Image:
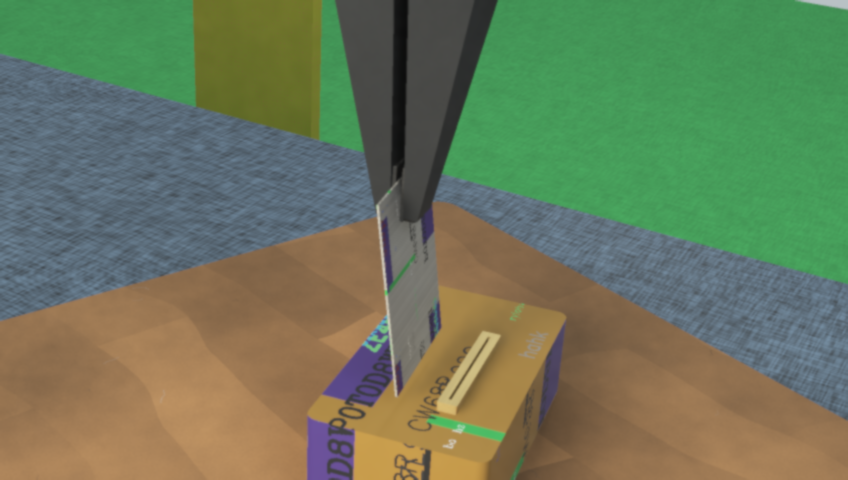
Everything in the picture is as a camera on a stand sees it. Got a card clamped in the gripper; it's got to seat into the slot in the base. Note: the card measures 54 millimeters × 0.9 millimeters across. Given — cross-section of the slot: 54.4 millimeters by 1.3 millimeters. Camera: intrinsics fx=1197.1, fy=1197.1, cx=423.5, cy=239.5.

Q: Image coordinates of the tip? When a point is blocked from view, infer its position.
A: (419, 361)
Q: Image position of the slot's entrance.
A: (470, 366)
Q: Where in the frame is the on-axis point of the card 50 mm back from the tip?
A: (410, 256)
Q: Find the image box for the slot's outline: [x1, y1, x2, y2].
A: [449, 337, 490, 398]
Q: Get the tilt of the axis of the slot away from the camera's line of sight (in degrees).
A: 58°
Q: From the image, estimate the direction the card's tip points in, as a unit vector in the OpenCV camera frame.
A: [0.07, 0.88, 0.46]
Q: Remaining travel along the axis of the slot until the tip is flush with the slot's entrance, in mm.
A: 2.1 mm
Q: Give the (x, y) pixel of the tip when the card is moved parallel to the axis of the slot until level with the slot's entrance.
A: (419, 365)
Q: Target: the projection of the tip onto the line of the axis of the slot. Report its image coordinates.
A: (470, 362)
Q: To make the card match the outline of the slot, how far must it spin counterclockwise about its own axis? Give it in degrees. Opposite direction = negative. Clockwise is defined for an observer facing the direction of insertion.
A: 0
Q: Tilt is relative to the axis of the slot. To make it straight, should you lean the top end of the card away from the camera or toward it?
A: away
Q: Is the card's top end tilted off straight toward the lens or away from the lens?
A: Toward the lens, 2 degrees.
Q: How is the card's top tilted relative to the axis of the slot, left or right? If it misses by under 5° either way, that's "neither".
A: left
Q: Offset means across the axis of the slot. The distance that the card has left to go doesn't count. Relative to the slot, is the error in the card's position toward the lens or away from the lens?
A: Toward the lens
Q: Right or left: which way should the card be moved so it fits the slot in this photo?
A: right
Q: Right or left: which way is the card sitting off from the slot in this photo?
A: left
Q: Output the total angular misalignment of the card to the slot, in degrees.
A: 7°
